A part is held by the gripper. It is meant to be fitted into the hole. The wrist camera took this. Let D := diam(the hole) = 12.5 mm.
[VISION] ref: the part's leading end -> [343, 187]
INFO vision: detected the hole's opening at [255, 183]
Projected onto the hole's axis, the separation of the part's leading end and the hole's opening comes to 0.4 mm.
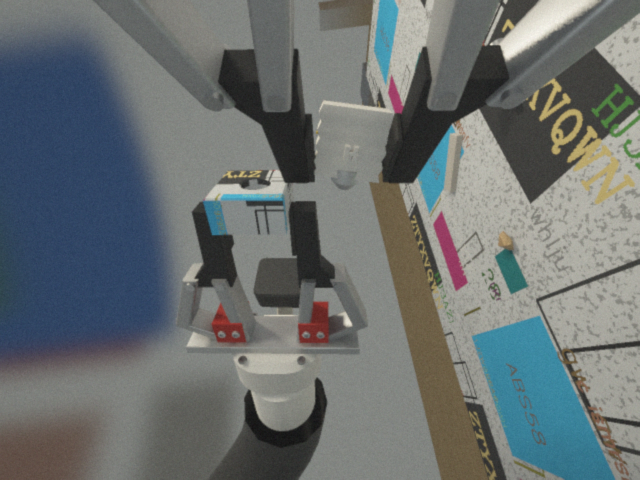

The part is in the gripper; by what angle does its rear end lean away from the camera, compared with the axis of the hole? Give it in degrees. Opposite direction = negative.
-1
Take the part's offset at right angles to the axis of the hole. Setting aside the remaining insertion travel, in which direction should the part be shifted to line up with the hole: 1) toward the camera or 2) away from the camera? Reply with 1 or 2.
2
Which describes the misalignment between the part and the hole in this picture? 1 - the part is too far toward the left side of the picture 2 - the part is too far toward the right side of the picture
2
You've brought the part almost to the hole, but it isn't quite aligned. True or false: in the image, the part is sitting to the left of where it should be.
False
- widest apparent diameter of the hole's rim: 30 px
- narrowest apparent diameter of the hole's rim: 11 px
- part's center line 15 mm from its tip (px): [349, 149]
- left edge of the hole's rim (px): [240, 184]
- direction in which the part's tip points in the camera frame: [-0.11, 0.82, 0.55]
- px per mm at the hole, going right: 2.4
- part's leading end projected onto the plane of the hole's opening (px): [343, 188]
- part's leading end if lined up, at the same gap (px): [255, 182]
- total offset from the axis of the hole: 36.9 mm
